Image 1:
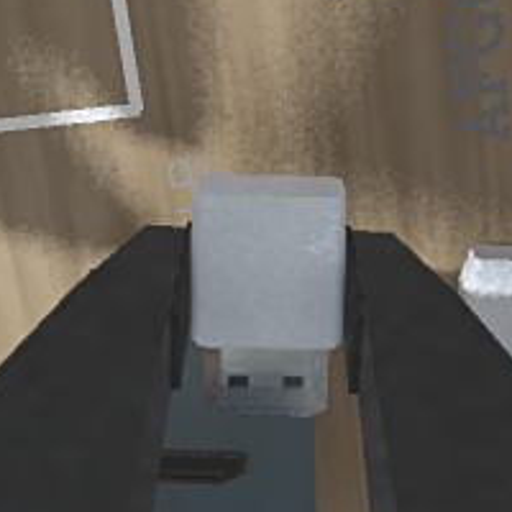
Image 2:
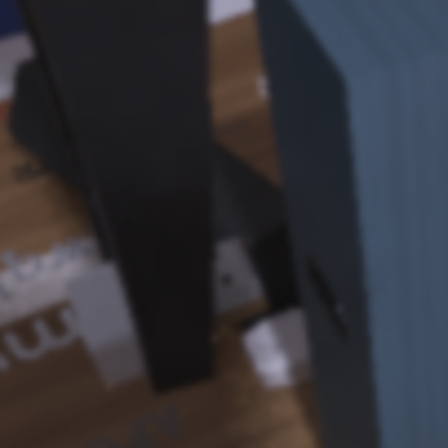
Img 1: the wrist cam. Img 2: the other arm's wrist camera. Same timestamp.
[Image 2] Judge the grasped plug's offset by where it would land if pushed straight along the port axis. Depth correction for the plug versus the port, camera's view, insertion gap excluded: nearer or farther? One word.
nearer
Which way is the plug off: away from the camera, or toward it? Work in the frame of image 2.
away
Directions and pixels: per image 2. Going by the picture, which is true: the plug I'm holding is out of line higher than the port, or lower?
higher
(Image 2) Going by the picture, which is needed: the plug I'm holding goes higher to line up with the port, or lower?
lower
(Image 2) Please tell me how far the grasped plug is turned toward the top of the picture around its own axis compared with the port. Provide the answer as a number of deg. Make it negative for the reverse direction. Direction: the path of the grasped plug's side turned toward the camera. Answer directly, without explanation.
1
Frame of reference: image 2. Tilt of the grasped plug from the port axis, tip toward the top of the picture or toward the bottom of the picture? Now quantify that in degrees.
4° up
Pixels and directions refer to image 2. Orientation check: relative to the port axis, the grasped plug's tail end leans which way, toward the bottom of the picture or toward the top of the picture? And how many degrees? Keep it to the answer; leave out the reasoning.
4° down
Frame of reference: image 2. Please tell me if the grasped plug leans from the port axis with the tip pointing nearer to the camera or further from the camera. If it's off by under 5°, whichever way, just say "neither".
neither
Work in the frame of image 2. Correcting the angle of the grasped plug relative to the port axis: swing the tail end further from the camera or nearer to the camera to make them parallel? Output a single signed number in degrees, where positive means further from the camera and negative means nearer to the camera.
-3
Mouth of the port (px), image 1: [176, 466]
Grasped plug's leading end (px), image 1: [265, 407]
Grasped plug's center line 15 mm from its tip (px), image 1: [267, 282]
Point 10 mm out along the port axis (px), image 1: [176, 389]
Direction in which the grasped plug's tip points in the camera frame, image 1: [-0.02, 0.98, 0.21]
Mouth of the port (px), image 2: [325, 295]
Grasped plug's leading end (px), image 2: [251, 268]
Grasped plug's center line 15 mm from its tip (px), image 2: [157, 306]
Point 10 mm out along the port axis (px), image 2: [261, 315]
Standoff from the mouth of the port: 8.1 mm
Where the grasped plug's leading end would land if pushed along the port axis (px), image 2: [302, 252]
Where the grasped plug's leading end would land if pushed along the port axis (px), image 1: [263, 469]
